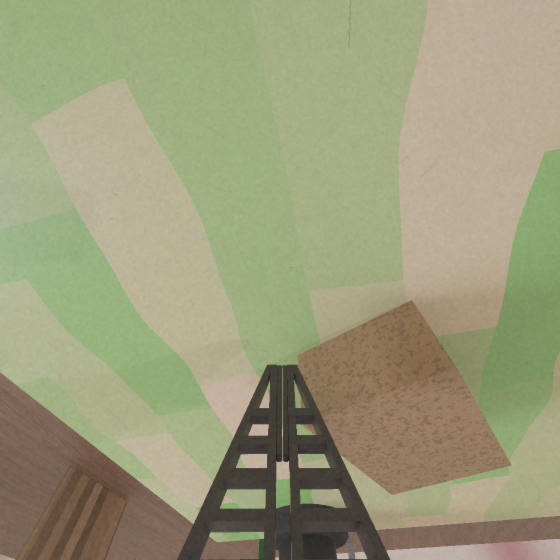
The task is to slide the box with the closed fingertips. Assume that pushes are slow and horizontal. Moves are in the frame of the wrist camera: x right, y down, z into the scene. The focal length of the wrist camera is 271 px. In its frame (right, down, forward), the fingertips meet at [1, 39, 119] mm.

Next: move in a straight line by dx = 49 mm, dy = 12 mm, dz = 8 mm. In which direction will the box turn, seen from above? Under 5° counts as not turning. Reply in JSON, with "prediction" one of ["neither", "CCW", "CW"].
{"prediction": "CW"}

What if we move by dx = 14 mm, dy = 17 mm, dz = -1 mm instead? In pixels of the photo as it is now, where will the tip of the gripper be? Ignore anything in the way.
[314, 408]

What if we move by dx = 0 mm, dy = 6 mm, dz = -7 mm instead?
[282, 387]
